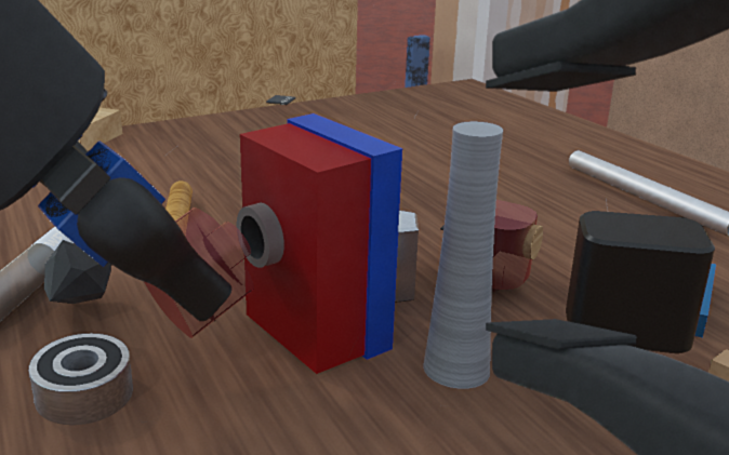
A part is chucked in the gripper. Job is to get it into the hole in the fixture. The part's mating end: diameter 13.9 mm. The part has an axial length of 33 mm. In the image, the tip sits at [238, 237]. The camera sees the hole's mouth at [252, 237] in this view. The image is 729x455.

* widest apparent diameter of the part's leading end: 39 px
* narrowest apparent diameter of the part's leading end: 11 px
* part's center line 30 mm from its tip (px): [167, 291]
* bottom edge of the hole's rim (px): [258, 259]
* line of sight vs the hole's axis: 63 degrees
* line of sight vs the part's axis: 74 degrees
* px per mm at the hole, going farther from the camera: 1.3
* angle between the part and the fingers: 74 degrees
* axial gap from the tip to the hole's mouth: 8.3 mm
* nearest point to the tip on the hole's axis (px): [231, 243]
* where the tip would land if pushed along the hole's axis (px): [259, 231]
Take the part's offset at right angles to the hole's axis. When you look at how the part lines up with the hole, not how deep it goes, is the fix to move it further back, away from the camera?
Yes
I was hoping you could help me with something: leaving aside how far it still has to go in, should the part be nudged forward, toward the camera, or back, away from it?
back
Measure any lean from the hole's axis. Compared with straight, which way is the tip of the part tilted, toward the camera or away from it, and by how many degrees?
Toward the camera, 9°
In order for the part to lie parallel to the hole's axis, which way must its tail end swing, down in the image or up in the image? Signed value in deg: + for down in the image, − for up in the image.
-20
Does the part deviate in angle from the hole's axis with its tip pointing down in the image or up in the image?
up
